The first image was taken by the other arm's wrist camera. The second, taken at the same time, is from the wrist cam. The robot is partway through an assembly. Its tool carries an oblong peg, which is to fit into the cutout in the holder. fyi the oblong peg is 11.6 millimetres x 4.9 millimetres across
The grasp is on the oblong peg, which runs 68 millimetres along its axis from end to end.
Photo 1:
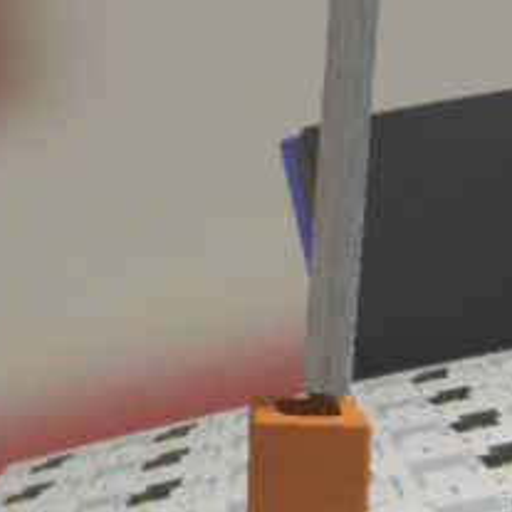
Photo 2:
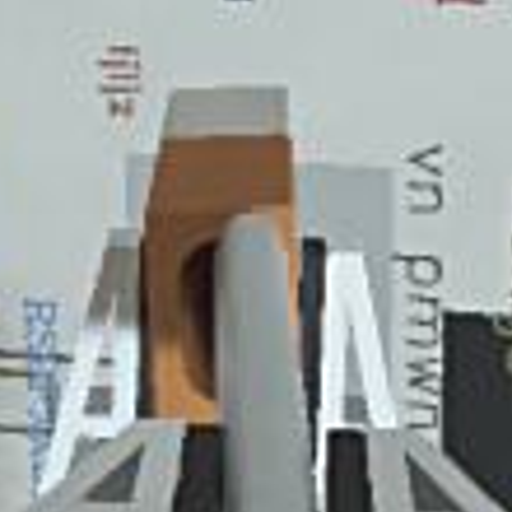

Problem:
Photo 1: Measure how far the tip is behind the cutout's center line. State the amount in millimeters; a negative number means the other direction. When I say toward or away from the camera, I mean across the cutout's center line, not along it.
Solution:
3.4
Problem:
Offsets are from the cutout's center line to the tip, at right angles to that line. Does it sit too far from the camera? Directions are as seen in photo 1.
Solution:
Yes.
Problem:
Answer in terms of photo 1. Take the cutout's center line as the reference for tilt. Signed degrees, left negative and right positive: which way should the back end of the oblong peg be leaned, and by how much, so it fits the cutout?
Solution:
-2°
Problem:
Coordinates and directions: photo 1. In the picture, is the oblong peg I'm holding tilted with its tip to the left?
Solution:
Yes
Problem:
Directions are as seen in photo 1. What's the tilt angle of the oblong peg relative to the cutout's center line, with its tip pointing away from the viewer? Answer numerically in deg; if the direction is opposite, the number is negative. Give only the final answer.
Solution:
-1
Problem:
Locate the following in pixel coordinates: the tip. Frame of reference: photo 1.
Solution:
[325, 394]
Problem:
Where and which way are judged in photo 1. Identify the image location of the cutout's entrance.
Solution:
[307, 407]
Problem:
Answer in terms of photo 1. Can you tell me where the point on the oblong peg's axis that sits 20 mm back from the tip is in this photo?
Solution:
[338, 206]
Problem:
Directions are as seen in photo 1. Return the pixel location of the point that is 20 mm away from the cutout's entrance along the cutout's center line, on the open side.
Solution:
[314, 213]
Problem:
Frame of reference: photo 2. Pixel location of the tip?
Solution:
[249, 284]
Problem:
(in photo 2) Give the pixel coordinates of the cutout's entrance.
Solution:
[223, 322]
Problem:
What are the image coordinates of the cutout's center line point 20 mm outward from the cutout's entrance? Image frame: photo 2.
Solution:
[218, 412]
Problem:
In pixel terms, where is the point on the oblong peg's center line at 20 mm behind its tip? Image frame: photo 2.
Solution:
[255, 366]
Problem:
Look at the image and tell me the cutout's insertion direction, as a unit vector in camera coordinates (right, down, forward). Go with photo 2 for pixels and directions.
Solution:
[-0.02, -0.37, 0.93]
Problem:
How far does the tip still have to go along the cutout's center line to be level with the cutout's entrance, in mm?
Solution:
1.0 mm
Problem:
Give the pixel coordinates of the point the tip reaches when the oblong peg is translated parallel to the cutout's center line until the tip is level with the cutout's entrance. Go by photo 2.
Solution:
[249, 281]
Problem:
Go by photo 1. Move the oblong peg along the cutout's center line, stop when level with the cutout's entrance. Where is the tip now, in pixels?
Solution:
[324, 403]
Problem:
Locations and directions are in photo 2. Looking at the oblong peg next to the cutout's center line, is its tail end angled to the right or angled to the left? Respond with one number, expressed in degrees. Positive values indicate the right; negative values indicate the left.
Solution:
2
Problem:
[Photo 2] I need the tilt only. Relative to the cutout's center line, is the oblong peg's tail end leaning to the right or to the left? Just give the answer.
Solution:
right
